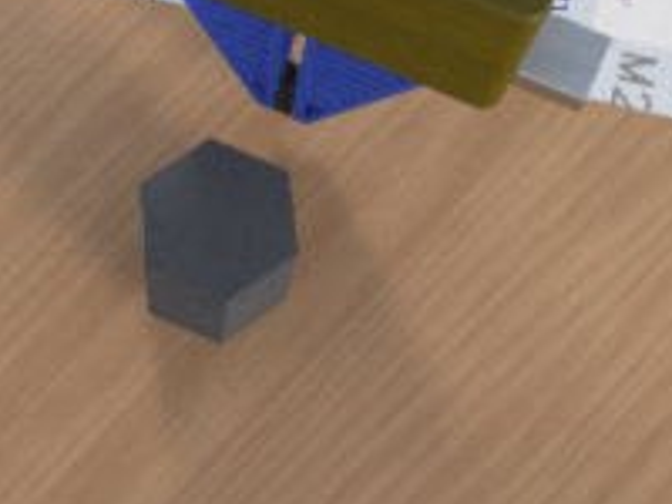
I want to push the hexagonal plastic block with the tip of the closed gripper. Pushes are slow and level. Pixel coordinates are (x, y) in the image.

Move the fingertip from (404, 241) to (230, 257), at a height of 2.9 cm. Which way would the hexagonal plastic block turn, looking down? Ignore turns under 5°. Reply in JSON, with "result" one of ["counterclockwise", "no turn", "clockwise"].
{"result": "clockwise"}
